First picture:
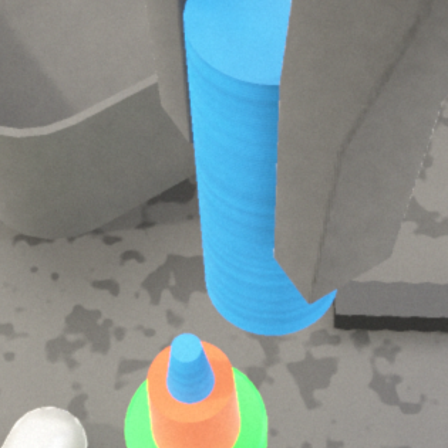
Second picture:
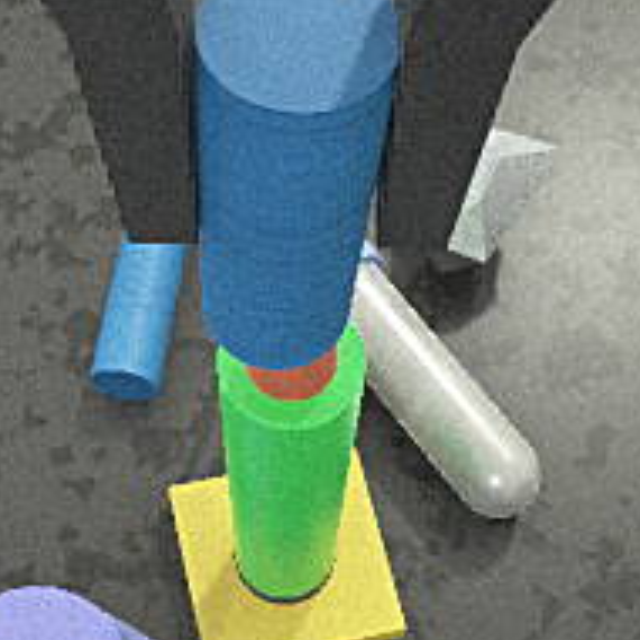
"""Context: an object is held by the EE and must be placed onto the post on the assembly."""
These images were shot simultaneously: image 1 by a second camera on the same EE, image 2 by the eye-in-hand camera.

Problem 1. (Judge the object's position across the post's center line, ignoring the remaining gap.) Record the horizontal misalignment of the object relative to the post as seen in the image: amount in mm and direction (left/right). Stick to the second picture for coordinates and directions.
2.1 mm left
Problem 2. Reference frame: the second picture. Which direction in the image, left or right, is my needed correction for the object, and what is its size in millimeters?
Right, 2.1 mm
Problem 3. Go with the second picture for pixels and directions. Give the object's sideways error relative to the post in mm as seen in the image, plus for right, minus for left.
-2.1 mm
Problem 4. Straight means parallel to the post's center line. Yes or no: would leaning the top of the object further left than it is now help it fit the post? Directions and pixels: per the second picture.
yes
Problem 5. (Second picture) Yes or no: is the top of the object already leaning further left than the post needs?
no
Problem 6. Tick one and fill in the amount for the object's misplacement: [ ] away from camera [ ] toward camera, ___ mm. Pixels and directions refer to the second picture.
Toward camera, 11.7 mm
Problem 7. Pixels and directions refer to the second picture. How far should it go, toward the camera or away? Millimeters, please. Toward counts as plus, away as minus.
-11.7 mm
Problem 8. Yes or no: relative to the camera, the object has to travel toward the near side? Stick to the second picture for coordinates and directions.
No
